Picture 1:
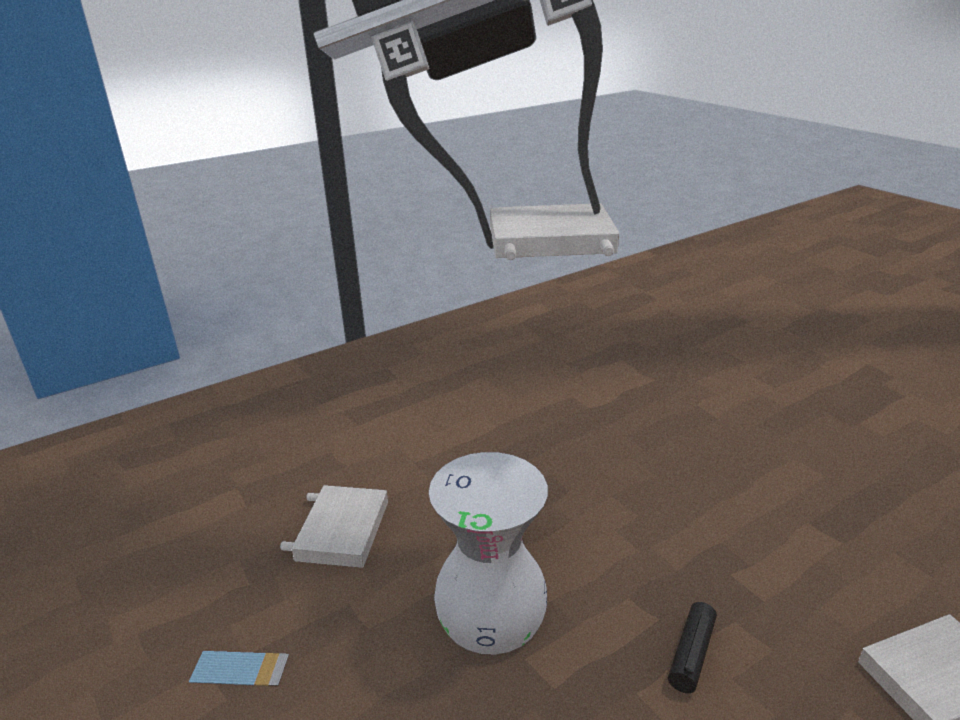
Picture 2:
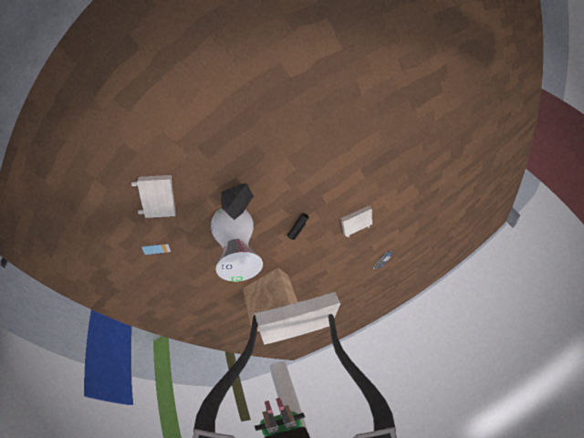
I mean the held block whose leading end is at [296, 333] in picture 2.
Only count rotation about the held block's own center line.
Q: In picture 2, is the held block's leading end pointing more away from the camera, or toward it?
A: away
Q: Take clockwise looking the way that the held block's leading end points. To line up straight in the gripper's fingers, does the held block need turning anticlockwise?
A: no
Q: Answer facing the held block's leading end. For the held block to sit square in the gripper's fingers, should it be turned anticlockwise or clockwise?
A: anticlockwise
